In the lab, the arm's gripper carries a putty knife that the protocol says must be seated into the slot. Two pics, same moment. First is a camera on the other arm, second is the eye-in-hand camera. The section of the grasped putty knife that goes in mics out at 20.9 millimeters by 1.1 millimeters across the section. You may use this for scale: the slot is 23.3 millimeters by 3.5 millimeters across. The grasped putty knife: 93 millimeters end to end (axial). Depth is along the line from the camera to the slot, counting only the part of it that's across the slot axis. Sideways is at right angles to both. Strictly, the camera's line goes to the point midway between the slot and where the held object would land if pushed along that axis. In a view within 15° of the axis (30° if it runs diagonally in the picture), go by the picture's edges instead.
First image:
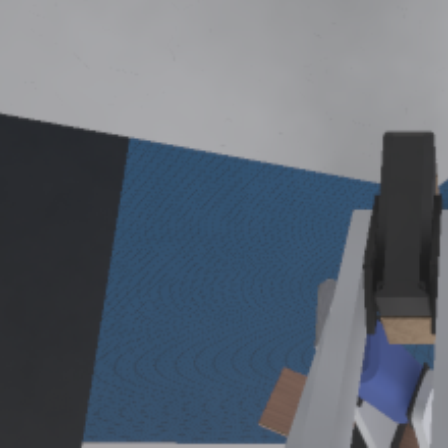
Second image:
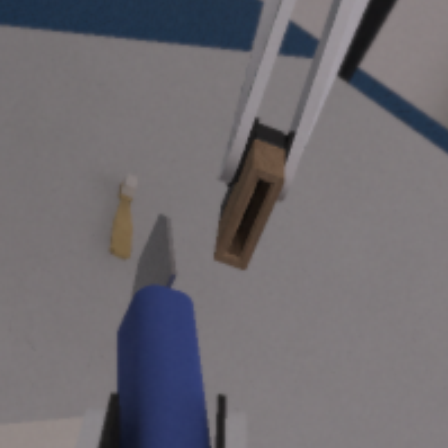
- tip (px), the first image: (317,314)
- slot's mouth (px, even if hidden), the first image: (414,267)
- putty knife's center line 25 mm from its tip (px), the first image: (348,341)
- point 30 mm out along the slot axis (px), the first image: (421,307)
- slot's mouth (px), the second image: (248,220)
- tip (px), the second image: (149,237)
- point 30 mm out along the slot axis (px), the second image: (244,279)
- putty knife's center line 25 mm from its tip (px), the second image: (153,301)
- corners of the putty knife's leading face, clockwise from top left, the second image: (159,213), (161,214), (140,261), (138,260)
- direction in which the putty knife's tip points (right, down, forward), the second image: [-0.13, -0.45, 0.88]
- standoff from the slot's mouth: 29 mm
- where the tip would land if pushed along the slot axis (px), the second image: (165,184)
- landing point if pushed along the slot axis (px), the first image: (297,276)

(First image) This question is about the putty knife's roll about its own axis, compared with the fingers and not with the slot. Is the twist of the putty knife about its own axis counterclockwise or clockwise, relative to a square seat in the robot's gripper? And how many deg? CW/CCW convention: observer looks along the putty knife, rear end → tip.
22° clockwise

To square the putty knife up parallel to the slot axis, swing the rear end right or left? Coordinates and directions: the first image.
left

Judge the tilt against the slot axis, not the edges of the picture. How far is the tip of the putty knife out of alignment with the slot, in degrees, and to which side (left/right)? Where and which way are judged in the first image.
9 degrees, left

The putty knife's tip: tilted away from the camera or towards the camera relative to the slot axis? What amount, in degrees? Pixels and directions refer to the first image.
4° away

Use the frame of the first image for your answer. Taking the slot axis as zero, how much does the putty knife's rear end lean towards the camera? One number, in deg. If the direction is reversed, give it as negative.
4

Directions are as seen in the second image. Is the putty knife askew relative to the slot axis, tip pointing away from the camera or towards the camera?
towards

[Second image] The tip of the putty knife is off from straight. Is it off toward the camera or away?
toward
